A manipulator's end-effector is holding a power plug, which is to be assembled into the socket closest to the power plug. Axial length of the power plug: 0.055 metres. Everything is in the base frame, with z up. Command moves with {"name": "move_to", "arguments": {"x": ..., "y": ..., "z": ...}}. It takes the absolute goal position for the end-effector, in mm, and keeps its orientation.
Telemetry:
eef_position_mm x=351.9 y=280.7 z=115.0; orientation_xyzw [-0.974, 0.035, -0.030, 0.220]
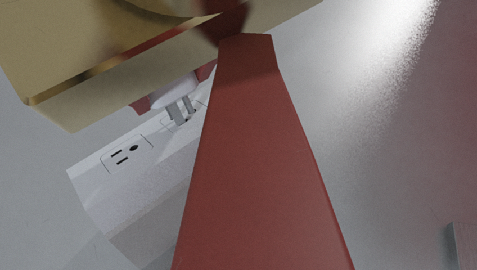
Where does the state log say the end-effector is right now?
x=351.9 y=280.7 z=115.0
